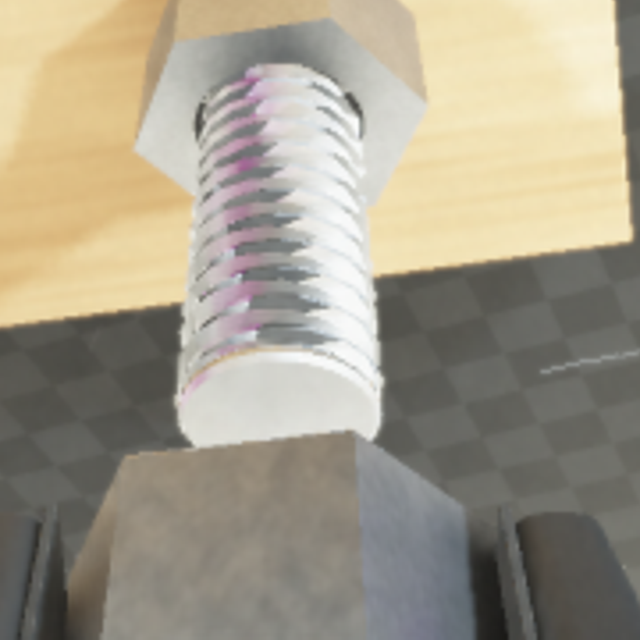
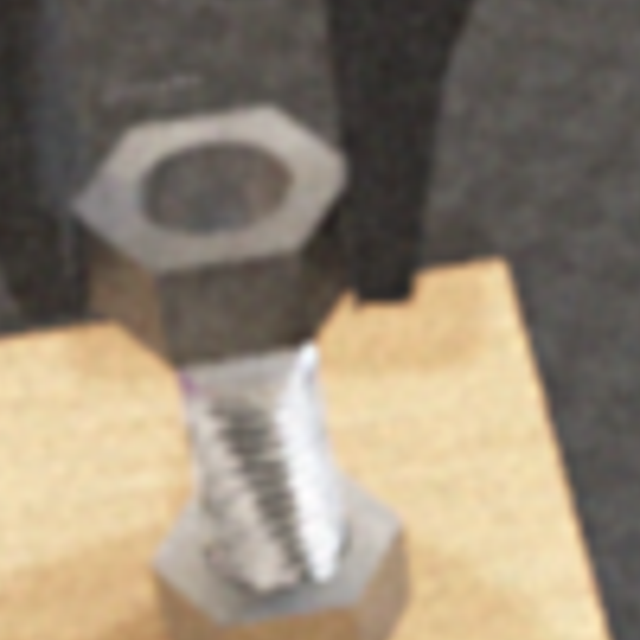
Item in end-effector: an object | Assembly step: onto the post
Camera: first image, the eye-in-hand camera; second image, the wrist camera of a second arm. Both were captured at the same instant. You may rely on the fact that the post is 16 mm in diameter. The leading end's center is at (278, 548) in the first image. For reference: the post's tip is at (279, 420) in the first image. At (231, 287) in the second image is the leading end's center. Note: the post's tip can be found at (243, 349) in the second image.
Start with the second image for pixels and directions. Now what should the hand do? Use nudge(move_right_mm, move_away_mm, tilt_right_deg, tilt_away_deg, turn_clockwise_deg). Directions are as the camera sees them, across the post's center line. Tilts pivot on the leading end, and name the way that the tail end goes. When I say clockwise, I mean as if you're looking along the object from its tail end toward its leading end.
nudge(0.1, 0.0, 0, 0, 0)
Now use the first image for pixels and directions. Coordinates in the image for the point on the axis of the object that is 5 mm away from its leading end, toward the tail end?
(278, 632)
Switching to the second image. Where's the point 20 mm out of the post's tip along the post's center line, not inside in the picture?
(217, 204)
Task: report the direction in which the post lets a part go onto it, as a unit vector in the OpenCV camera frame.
[0.00, 0.76, 0.65]
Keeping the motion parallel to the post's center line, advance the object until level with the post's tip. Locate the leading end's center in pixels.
(242, 349)
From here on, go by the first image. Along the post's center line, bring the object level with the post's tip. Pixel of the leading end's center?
(278, 421)
